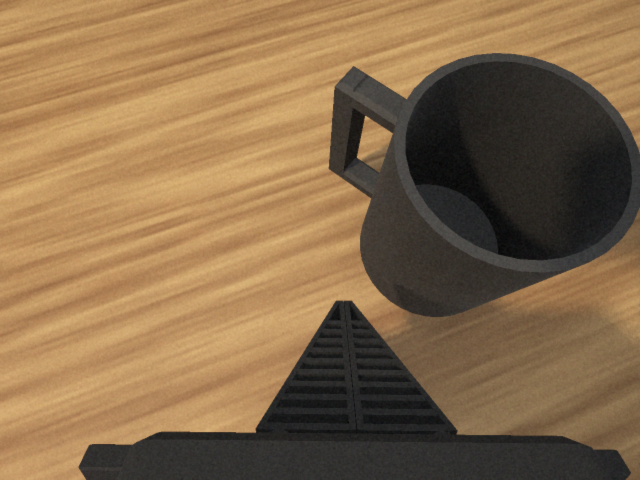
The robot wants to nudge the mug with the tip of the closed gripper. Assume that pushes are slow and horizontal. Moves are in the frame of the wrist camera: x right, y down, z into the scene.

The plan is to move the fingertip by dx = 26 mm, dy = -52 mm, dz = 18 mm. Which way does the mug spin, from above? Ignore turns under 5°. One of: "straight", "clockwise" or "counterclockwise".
clockwise

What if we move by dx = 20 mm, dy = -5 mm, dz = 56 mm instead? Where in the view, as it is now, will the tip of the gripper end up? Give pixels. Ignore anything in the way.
(376, 284)

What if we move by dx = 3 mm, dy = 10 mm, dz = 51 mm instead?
(342, 315)
